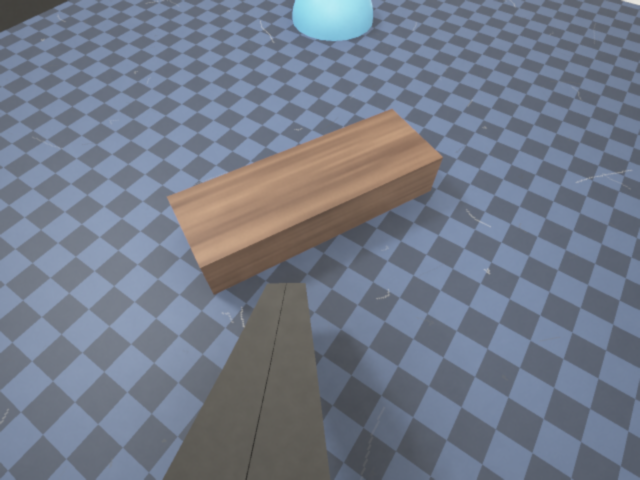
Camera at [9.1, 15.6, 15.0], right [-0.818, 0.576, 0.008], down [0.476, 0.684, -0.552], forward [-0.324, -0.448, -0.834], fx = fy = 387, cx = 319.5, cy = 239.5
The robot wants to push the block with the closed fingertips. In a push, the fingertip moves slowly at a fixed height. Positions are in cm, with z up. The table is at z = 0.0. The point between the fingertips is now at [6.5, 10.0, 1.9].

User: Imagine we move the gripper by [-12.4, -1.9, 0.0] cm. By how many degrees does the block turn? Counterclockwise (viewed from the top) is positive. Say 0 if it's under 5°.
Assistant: 0

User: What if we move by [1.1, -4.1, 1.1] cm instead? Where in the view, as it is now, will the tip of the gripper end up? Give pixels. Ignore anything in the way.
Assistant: [205, 220]

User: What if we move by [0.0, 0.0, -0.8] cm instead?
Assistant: [288, 307]

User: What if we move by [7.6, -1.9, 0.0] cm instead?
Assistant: [61, 375]
